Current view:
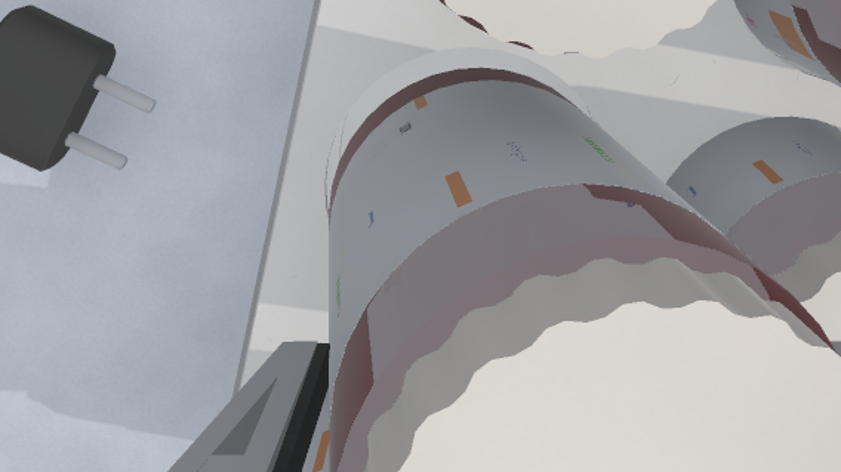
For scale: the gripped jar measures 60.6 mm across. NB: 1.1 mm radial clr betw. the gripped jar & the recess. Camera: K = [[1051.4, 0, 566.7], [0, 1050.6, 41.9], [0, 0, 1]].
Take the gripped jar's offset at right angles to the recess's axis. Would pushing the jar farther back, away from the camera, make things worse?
Yes

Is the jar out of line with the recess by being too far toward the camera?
No

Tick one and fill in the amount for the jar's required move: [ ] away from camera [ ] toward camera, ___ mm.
Toward camera, 1.9 mm

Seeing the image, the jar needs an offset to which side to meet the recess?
The left

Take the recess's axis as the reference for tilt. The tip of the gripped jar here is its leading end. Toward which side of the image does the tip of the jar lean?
Left

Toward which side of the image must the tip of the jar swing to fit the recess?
Right

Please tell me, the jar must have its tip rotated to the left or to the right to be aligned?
To the right.
